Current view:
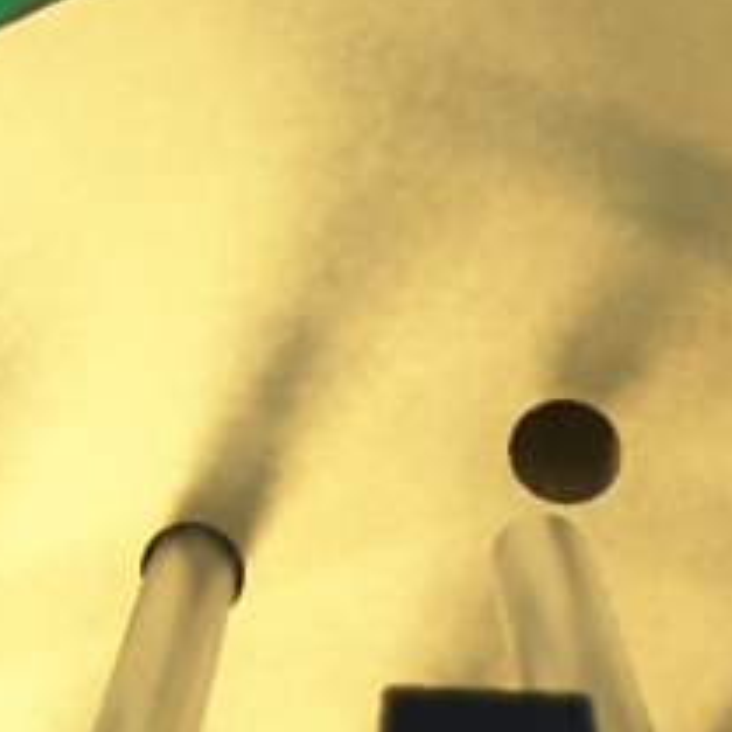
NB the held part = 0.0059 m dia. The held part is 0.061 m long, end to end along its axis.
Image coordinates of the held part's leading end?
(542, 562)

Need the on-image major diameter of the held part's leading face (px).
106 px

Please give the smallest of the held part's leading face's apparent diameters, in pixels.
98 px

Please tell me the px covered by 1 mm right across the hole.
16.4

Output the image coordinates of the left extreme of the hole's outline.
(508, 457)

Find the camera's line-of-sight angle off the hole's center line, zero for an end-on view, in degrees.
24°

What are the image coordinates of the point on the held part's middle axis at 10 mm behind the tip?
(569, 659)

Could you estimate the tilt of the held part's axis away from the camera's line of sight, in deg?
28°

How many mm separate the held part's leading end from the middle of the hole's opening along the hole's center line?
11.5 mm

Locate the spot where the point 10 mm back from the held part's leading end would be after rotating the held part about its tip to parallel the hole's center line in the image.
(553, 659)

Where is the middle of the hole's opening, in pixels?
(564, 452)

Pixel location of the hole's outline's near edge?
(557, 399)

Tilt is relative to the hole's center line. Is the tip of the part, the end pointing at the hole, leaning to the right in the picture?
No

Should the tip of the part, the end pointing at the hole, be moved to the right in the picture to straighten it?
Yes

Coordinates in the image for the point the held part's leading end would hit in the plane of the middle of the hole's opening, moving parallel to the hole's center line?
(531, 472)

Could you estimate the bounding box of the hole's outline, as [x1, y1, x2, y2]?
[508, 399, 622, 505]

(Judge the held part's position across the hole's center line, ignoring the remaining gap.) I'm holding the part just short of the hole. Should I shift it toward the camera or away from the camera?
I should shift it toward the camera.

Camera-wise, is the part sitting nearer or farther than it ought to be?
farther
